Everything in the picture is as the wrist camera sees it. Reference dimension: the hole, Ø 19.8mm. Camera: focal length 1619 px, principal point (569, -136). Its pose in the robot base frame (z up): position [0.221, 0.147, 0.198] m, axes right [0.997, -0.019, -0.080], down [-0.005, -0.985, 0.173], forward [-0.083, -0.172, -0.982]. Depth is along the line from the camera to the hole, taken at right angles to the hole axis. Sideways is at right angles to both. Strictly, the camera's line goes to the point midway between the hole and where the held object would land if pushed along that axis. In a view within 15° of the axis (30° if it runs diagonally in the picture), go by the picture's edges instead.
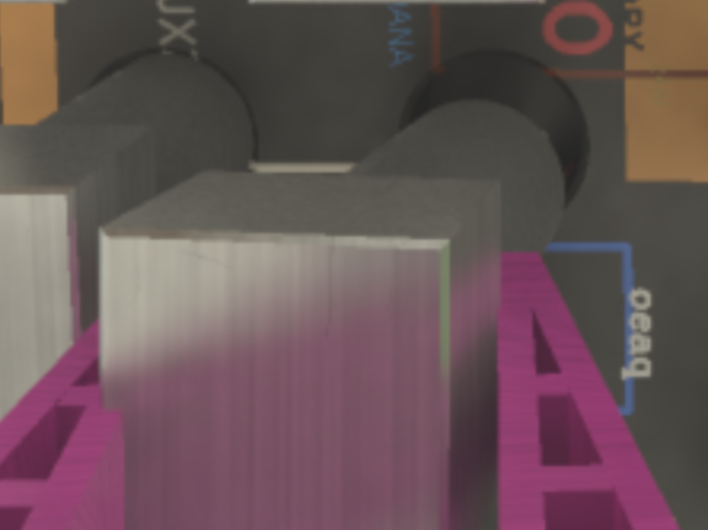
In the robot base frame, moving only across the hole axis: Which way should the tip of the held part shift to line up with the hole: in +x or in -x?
+x
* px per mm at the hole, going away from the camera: 8.7
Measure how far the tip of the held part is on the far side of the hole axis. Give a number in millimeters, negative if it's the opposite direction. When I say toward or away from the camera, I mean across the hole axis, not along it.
2.2
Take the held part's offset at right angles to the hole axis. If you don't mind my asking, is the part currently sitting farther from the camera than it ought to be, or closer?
farther
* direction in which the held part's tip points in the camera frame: [0.13, 0.00, 0.99]
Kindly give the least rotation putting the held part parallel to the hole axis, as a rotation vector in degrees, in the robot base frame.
[6, 3, 0]
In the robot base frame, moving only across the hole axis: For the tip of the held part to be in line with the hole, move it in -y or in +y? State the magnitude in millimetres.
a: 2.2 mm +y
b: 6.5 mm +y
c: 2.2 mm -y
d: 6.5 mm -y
a
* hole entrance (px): (493, 144)
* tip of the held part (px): (474, 190)
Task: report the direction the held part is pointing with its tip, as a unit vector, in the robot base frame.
[0.04, -0.17, -0.98]
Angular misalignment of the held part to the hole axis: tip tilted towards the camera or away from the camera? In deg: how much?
away, 4°
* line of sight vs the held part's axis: 16°
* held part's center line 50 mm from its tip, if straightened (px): (381, 390)
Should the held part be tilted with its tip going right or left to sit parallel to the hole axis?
left
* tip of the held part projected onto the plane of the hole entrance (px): (487, 163)
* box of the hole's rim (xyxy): [405, 57, 580, 230]
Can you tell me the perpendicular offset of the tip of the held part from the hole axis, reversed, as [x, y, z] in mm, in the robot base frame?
[0.7, 2.2, -0.2]
